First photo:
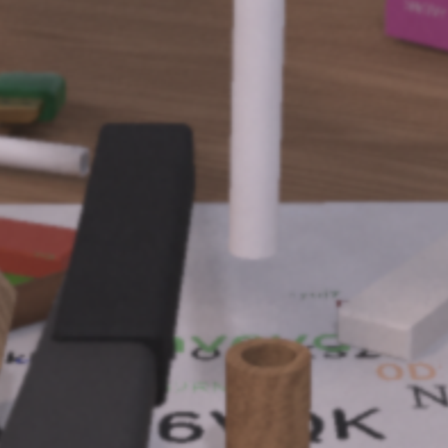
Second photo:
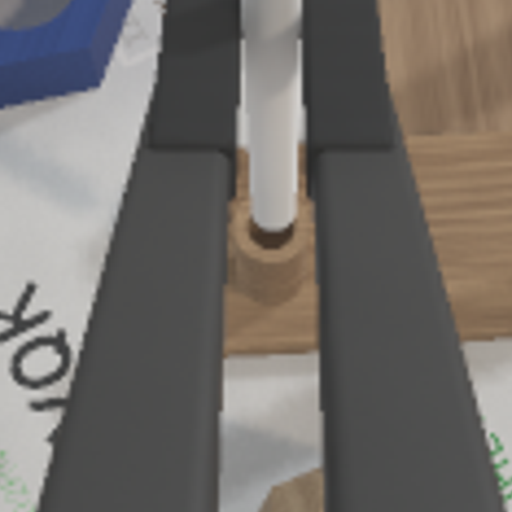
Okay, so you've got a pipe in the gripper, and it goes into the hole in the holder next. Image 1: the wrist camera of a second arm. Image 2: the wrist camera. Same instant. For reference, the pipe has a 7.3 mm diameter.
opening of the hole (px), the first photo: (268, 355)
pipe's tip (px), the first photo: (252, 249)
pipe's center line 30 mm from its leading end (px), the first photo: (257, 58)
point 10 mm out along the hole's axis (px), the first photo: (269, 295)
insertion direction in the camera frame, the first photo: [-0.03, 0.95, 0.30]
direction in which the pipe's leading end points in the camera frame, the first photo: [-0.04, 0.95, 0.30]
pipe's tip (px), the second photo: (273, 209)
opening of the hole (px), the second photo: (271, 226)
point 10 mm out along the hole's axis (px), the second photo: (271, 207)
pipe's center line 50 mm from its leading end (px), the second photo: (272, 80)
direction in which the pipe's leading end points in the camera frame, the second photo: [0.01, 0.49, 0.87]
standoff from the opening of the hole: 17 mm
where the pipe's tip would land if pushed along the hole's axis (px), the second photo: (273, 241)
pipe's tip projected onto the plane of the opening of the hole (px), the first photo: (251, 352)
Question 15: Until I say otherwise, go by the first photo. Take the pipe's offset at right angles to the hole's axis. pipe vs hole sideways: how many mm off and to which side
3 mm, left
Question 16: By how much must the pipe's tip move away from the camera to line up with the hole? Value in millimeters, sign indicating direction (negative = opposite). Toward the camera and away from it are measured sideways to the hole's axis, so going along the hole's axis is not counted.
-1
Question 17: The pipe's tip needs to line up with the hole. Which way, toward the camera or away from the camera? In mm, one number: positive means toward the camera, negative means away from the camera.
+1
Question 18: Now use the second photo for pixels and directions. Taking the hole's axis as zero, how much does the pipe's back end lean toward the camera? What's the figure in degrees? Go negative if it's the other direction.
-0.7
